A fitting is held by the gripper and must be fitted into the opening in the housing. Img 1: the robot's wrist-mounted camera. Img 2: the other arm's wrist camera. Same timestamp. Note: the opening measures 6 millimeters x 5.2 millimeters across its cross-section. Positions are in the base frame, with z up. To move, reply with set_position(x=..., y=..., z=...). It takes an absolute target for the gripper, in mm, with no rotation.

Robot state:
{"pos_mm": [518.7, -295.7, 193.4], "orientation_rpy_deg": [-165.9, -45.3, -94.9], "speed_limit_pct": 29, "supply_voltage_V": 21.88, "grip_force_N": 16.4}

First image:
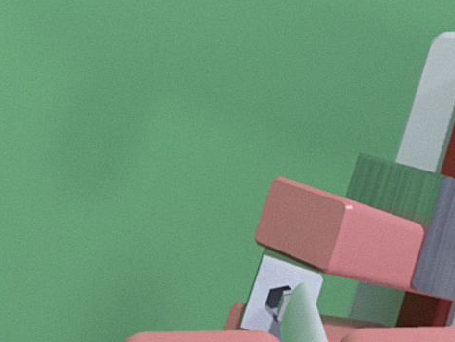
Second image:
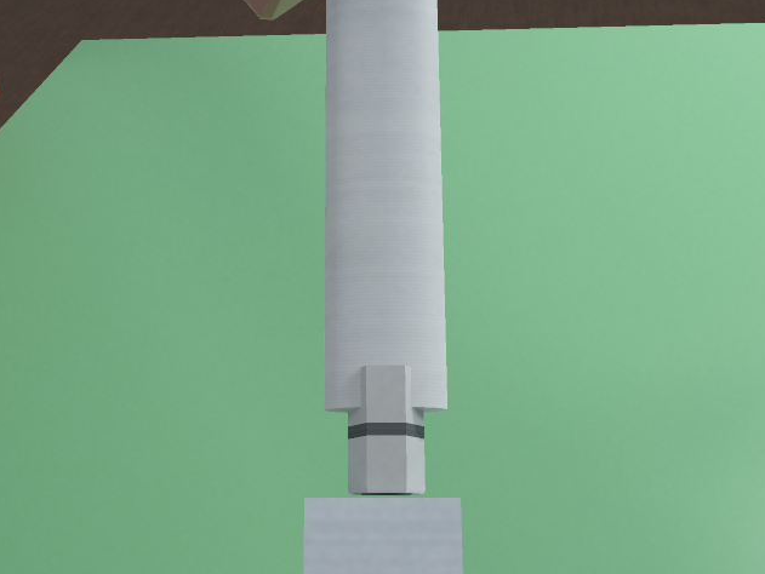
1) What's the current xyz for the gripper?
[518.7, -295.7, 193.4]
